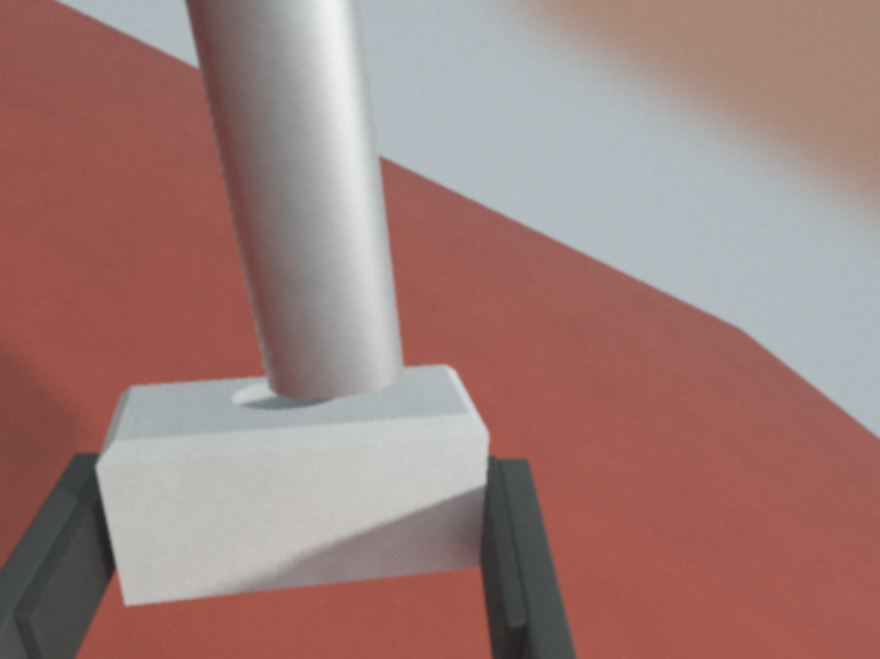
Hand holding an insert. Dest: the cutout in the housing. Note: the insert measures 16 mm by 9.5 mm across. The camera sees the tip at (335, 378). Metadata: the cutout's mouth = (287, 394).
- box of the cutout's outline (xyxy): [232, 380, 340, 409]
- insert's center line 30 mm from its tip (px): (290, 109)
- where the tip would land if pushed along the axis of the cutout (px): (339, 473)
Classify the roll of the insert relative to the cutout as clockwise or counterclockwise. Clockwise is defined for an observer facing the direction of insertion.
clockwise
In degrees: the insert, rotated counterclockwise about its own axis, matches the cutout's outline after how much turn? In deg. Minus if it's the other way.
10
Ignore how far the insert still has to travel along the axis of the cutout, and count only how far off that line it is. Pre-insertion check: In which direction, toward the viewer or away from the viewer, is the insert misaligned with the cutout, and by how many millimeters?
Toward the viewer, 22.9 mm
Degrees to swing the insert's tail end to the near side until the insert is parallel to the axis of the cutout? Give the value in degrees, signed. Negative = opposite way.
-1
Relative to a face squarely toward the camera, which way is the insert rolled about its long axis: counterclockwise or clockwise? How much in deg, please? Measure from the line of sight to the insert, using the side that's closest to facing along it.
clockwise, 9 deg
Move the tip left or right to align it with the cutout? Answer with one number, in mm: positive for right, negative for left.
-6.5
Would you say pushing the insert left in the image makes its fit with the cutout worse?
No
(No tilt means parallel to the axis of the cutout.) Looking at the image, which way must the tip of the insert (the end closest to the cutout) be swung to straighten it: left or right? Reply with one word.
left
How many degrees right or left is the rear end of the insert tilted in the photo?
6° left.
